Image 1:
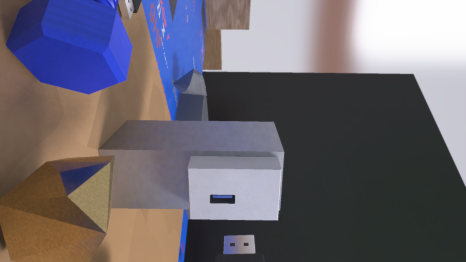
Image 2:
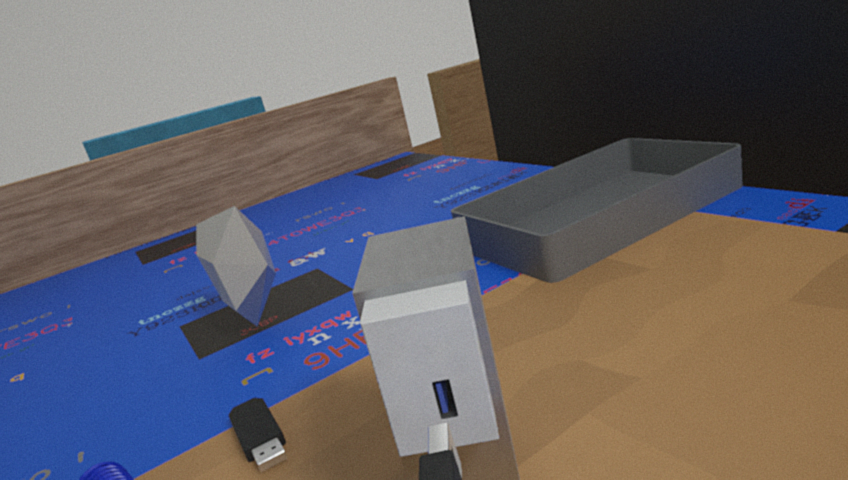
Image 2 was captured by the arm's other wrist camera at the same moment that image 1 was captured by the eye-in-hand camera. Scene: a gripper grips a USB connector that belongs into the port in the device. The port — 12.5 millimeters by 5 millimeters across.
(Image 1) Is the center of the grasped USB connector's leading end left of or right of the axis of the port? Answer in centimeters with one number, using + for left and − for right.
-0.80
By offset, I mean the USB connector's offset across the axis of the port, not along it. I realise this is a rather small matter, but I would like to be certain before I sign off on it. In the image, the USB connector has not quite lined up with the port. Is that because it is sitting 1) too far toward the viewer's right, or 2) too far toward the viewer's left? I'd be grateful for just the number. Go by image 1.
1
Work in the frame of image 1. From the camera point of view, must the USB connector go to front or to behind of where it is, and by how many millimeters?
To front, 0.8 mm
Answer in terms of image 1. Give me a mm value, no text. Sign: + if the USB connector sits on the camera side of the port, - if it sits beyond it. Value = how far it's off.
-0.8
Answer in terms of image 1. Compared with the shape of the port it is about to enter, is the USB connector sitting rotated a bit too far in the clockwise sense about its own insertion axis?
No
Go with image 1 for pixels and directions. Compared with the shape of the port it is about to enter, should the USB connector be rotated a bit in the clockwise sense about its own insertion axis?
Yes
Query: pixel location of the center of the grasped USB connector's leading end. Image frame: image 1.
[239, 239]
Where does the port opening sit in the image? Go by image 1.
[222, 199]
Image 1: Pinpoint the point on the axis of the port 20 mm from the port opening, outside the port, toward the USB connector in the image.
[220, 224]
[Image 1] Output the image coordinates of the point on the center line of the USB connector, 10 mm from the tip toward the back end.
[239, 257]
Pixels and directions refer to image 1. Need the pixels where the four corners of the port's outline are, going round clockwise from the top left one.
[209, 194], [235, 194], [235, 203], [209, 203]
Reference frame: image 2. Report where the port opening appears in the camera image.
[445, 399]
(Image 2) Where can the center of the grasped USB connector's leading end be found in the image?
[444, 445]
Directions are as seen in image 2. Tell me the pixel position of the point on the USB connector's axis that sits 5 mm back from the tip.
[445, 460]
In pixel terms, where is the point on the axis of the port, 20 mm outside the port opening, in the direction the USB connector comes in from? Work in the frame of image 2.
[447, 448]
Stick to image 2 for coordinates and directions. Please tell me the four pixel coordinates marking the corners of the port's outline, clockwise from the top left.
[431, 382], [449, 378], [458, 416], [441, 419]
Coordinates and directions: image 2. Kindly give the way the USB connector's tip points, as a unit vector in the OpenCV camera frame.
[0.01, -0.34, 0.94]
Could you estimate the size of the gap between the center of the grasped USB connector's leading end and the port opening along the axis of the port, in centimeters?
2.84
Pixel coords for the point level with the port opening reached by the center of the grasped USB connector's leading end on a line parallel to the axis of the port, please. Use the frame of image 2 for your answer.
[442, 374]
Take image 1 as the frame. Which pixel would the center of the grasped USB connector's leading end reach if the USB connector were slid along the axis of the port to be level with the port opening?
[238, 201]
